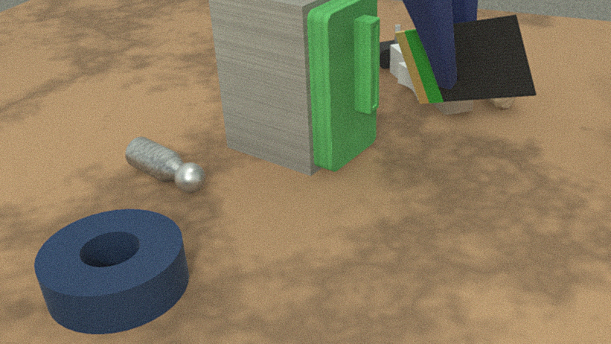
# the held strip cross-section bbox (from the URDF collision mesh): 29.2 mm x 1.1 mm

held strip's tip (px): (408, 68)
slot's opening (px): (375, 67)
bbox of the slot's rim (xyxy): [373, 25, 377, 106]
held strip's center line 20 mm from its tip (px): (457, 63)
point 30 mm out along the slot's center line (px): (449, 85)
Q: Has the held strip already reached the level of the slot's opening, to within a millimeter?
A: no
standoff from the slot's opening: 9.9 mm
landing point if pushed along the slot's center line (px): (385, 63)
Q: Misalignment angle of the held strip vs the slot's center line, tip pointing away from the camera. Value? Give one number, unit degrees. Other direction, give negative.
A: 7
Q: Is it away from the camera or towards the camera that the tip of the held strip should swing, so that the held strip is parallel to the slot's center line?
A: towards
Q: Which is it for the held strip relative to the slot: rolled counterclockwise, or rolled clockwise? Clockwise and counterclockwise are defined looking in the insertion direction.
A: counterclockwise
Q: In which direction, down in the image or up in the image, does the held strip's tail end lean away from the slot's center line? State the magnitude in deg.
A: 16° up
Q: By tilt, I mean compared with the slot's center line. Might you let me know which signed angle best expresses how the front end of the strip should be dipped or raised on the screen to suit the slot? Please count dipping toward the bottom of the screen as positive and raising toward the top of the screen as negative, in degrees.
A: -16°
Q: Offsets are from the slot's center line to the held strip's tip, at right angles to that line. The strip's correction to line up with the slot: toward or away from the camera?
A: Toward
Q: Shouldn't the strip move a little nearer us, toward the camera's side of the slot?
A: Yes
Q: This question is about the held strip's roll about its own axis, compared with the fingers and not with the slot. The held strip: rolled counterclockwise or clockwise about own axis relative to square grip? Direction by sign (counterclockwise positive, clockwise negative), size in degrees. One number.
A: -13
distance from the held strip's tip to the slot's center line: 7.0 mm
